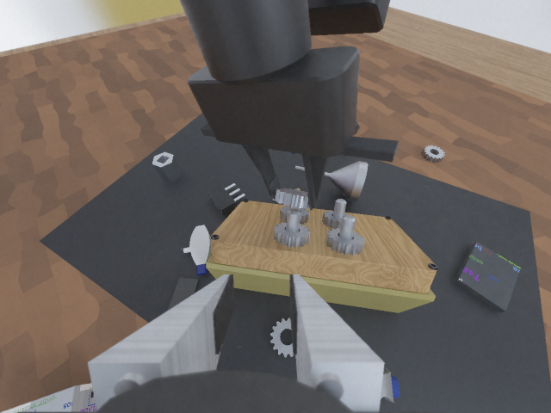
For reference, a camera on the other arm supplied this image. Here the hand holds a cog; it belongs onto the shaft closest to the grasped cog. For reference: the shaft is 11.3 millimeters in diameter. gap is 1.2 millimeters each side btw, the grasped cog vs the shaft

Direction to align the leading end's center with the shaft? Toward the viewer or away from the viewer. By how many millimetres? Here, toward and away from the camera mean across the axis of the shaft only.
Unclear from this view: probably between 2.0 mm away and 12.0 mm away. I'd look again from closer, or from another side.
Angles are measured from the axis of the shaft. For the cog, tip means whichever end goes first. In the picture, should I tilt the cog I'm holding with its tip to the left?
No
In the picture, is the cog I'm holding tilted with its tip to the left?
Yes
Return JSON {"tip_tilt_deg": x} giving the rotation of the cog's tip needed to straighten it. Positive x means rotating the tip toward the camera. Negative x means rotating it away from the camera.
{"tip_tilt_deg": -7}
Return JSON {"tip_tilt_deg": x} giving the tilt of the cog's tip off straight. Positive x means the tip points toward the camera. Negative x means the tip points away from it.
{"tip_tilt_deg": 7}
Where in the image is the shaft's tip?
(294, 210)
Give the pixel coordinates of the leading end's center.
(293, 203)
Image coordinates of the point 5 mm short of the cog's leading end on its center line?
(294, 197)
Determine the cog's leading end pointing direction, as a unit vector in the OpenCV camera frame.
[-0.17, 0.96, 0.23]
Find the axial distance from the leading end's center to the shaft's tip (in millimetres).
7.9
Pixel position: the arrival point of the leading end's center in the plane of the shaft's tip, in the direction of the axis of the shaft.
(292, 212)
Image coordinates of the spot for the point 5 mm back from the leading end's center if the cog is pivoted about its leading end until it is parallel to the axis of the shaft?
(294, 197)
